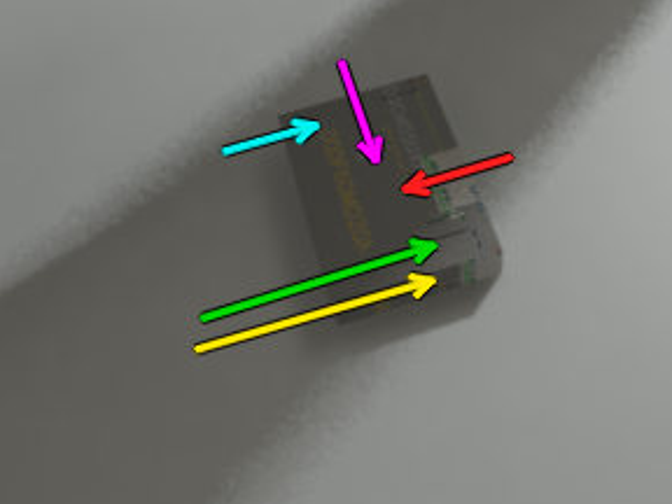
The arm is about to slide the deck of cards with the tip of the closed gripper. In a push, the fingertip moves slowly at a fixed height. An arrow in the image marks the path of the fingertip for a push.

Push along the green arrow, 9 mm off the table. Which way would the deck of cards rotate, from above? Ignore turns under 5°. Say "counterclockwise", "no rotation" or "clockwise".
counterclockwise
